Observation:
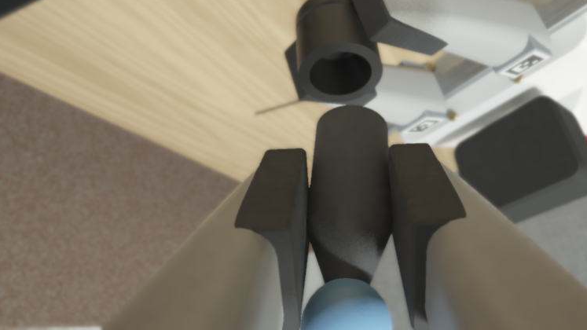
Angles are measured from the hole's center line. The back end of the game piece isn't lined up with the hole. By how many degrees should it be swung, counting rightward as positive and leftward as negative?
+7°
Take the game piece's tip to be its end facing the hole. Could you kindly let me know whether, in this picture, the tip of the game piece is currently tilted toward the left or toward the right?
The tip is tilted toward the right.
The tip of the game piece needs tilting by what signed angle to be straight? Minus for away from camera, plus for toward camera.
+7°
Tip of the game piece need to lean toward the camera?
Yes
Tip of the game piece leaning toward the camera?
No
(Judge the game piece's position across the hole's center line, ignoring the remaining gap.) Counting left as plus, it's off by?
-1 mm
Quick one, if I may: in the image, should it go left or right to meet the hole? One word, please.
left
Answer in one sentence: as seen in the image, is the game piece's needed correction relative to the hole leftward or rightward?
Its needed correction is leftward.
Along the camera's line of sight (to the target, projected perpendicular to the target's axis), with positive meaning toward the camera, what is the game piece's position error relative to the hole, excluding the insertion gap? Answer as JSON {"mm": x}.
{"mm": 6}
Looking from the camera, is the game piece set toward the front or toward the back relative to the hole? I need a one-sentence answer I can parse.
It is set toward the front.
